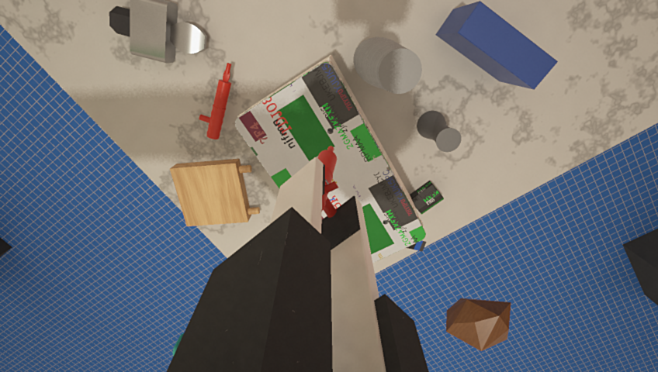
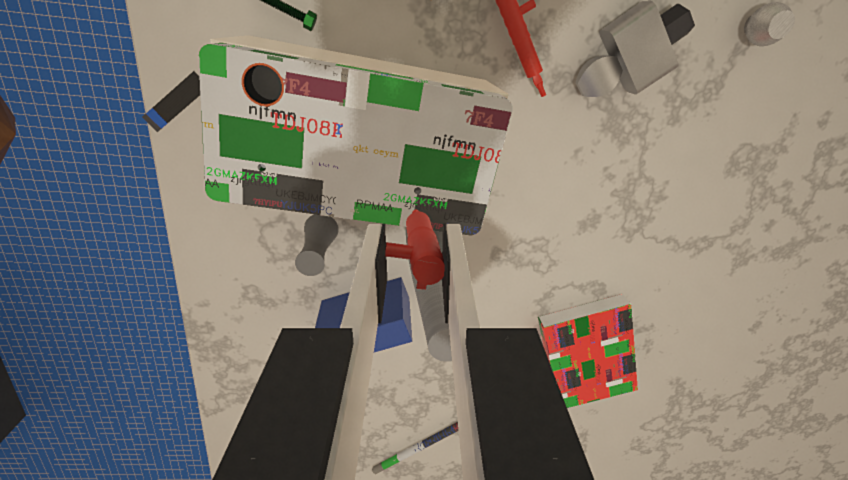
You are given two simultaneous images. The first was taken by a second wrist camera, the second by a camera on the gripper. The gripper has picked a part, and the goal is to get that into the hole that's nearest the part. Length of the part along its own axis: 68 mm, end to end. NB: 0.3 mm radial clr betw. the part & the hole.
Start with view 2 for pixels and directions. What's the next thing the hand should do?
Swing the part's tail end 7.0° to the far side, pivoting on its leading end. Shift the part 2.8 mm right and 1.3 mm to the far side. Then slide it straight in.
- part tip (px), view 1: (331, 148)
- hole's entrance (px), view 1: (330, 131)
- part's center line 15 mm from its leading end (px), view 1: (327, 158)
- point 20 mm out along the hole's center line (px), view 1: (329, 138)
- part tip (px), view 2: (415, 213)
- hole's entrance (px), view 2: (417, 190)
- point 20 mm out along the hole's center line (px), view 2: (420, 204)
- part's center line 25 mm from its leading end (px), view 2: (419, 229)
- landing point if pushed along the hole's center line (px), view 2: (412, 189)
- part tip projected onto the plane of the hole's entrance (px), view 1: (332, 135)
